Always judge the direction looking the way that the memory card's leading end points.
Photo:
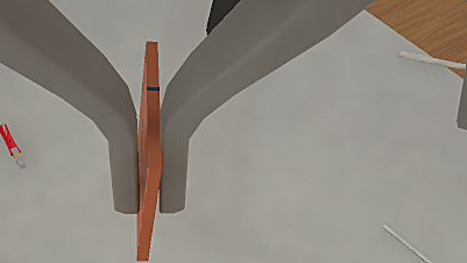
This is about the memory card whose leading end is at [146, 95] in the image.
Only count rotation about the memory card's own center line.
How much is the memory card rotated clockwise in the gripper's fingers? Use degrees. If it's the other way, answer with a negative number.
5.6
